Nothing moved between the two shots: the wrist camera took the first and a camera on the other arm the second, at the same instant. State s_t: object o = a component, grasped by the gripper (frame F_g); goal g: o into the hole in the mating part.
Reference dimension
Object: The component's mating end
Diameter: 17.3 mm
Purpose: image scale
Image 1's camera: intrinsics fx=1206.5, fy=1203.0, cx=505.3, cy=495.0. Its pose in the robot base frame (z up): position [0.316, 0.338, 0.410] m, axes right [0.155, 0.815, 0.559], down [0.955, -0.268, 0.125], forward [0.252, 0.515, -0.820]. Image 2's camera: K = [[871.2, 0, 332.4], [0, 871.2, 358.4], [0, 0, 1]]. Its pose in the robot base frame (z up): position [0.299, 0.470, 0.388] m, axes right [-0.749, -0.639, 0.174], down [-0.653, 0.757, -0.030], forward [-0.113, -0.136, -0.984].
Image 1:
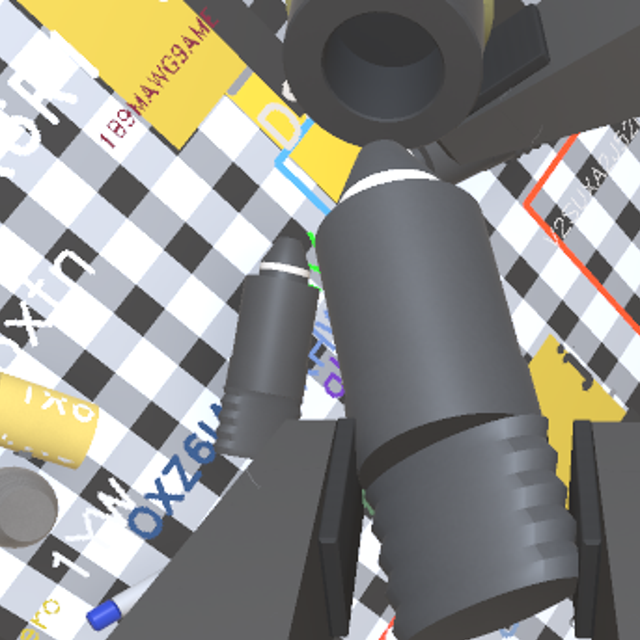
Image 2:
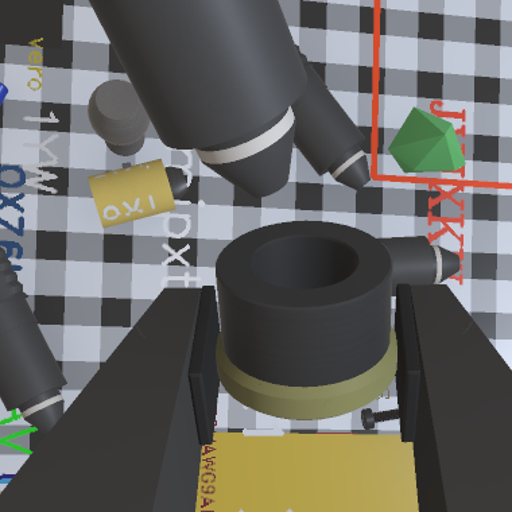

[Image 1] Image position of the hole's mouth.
[383, 69]
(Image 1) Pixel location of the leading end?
[380, 156]
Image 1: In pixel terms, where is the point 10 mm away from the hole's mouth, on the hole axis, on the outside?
[379, 106]
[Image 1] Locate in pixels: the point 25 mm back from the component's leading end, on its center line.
[412, 287]
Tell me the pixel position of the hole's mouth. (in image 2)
[304, 260]
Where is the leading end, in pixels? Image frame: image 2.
[268, 185]
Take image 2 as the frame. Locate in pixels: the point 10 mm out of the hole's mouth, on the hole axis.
[302, 209]
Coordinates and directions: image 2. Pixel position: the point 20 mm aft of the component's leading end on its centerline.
[221, 79]
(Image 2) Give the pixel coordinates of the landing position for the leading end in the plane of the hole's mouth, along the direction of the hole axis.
[272, 249]
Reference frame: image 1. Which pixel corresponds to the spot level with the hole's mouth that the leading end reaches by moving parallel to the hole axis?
[385, 108]
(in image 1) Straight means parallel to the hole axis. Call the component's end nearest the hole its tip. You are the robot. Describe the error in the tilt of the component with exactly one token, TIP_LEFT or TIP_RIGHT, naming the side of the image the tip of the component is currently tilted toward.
TIP_LEFT
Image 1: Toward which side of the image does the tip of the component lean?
Left
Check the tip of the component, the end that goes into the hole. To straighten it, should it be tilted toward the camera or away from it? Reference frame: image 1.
Away from it
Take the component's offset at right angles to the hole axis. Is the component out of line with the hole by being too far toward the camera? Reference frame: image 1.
No
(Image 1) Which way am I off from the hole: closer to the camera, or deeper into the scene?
Deeper into the scene.
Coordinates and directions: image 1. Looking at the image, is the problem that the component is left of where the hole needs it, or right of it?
It's right of it.
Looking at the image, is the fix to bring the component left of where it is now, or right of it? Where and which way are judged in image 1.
The fix is to bring it left.
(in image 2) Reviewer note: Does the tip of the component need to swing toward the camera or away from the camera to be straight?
The tip needs to swing 2° toward the camera.
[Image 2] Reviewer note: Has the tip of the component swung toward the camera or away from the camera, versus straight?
The tip has swung 2° away from the camera.
